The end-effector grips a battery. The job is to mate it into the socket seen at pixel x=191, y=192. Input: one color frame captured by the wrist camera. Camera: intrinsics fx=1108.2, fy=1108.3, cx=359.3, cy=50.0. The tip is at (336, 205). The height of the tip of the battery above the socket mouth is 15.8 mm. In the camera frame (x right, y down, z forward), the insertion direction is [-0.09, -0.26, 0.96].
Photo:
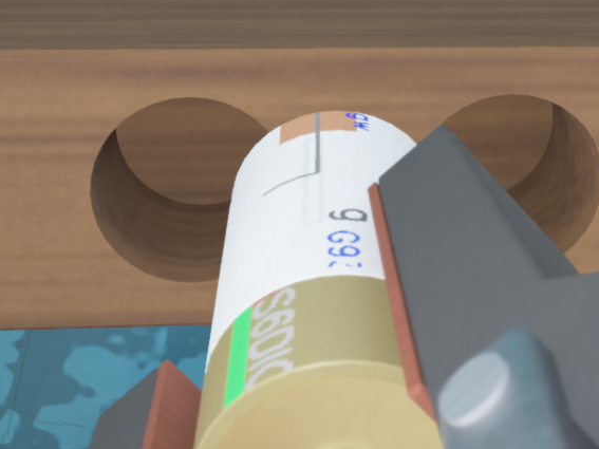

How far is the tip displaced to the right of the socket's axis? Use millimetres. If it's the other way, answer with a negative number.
18.9
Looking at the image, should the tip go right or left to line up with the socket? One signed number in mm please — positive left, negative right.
18.9
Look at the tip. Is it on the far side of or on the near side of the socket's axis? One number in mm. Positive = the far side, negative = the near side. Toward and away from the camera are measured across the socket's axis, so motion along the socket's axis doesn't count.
-4.5
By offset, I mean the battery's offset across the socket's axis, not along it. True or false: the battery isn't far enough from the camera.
True
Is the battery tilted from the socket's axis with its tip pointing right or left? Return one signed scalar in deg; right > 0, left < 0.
3
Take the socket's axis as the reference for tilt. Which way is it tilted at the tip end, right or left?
right
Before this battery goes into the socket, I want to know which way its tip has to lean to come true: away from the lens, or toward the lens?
Away from the lens
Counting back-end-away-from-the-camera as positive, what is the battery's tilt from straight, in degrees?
5 degrees
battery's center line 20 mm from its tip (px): (339, 293)
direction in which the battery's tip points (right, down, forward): [-0.04, -0.35, 0.94]
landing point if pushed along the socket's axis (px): (328, 160)
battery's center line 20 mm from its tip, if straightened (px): (348, 278)
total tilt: 6 deg
